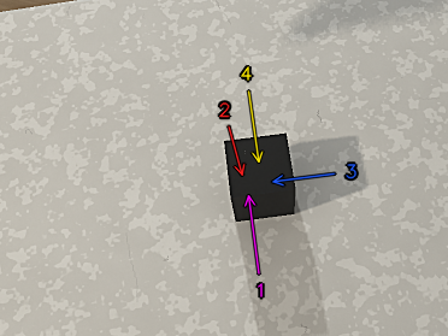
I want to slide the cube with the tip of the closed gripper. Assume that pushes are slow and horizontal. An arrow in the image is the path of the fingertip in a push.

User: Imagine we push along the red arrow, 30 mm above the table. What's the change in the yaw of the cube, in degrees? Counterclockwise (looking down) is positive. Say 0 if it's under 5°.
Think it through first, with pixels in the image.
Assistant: The push goes from (228, 126) to (242, 174).
In the image, it goes mostly down.
The center of mass is at (260, 178). Projected to the push's height, it's at (259, 171).
The push's line passes left of the center of mass.
Pushing down, left of the center of mass, turns it counterclockwise.
Answer: 31
